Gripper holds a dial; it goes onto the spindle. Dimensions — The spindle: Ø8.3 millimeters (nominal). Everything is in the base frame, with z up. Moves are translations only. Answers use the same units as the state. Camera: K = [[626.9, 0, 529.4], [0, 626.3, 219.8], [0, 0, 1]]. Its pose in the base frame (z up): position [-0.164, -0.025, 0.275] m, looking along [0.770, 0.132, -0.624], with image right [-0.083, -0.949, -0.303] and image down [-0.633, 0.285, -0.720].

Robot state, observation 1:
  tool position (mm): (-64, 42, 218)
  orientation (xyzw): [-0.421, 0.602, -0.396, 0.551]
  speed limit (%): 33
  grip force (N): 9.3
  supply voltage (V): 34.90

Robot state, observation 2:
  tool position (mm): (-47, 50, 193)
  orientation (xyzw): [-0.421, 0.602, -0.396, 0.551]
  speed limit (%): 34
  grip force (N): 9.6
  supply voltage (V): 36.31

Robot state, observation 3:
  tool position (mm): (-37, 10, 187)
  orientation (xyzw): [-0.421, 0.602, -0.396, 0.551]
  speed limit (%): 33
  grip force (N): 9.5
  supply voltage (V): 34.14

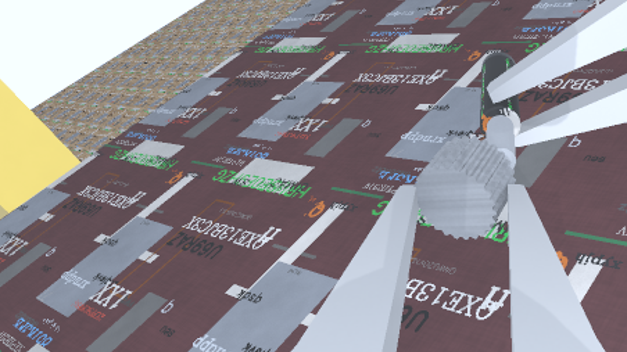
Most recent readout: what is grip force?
9.5 N
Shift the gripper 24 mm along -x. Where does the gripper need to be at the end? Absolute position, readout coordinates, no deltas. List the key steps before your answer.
Now at (-37, 10, 187)
Move by (-24, 0, 0)
x: -37 - 24 = -61
y: 10 + 0 = 10
z: 187 + 0 = 187
Answer: (-61, 10, 187)
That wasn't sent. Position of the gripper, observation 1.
(-64, 42, 218)
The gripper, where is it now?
(-37, 10, 187)
